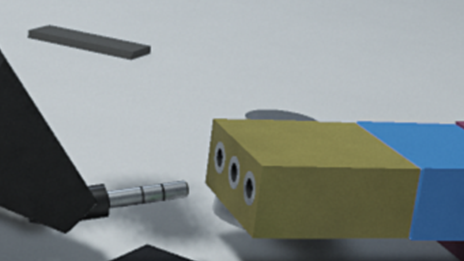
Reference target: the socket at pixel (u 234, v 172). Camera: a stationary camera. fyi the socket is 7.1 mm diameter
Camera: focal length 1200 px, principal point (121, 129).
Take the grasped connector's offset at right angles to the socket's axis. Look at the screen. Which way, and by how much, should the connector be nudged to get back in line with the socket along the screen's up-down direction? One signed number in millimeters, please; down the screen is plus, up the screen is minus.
-6.0 mm
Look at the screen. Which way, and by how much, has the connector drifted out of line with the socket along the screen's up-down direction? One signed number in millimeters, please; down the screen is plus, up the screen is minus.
+6.0 mm
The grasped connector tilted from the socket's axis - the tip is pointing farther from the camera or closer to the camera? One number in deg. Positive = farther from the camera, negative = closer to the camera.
-3.5
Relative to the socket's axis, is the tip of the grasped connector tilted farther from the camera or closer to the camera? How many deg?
Closer, 3.5°
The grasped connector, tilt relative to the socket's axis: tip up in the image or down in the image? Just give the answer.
Up
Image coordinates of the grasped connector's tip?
(187, 188)
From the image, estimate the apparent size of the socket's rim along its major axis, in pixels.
20 px
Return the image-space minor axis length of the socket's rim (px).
7 px
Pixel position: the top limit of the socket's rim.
(234, 162)
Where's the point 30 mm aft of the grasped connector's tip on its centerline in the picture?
(105, 200)
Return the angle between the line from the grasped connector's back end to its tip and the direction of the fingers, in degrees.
49.8°
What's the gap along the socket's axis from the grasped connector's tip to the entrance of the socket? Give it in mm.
16.7 mm
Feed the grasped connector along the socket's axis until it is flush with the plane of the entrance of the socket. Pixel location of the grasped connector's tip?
(231, 189)
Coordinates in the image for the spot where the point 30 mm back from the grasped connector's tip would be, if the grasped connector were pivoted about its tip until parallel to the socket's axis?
(105, 187)
